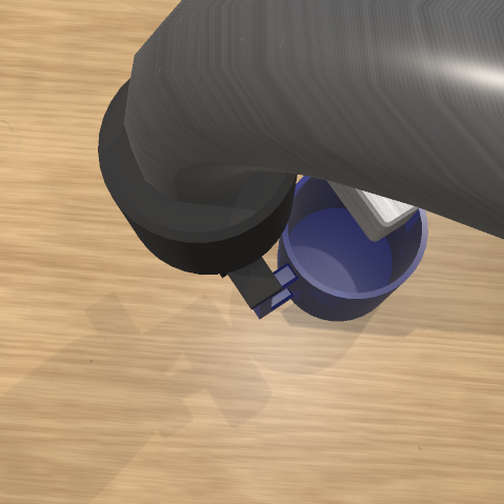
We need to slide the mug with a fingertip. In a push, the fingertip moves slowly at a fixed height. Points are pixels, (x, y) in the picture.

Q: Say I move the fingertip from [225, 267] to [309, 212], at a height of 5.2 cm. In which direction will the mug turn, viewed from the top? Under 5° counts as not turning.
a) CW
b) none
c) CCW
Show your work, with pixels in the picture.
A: In the picture, it goes mostly right.
The center of mass is at [335, 253].
The push's line passes above the center of mass.
Pushing right, above the center of mass, turns it clockwise.
Answer: a
